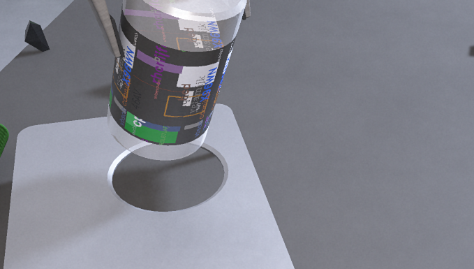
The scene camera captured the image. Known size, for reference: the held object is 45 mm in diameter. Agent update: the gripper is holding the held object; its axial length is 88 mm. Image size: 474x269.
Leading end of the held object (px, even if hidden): [156, 126]
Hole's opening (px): [168, 172]
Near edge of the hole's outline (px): [172, 209]
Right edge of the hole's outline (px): [223, 166]
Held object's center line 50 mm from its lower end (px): [176, 37]
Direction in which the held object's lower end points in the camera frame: [-0.25, 0.66, 0.71]
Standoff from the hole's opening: 25.7 mm
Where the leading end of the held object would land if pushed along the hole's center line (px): [161, 170]
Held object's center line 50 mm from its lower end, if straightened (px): [146, 23]

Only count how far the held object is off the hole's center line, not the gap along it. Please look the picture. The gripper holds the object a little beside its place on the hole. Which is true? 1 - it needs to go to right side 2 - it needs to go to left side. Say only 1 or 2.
1

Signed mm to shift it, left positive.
-3.2 mm

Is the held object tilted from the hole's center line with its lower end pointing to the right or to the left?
Left

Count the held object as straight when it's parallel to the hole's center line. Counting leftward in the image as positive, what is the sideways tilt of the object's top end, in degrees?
-13°

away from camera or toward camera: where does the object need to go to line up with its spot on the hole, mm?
toward camera, 1.5 mm

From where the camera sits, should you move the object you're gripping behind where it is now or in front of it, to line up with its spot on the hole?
In front

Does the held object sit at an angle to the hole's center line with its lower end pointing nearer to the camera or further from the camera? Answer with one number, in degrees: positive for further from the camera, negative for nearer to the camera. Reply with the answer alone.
11

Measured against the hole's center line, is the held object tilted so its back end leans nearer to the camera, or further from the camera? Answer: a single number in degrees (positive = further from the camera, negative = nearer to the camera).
-11
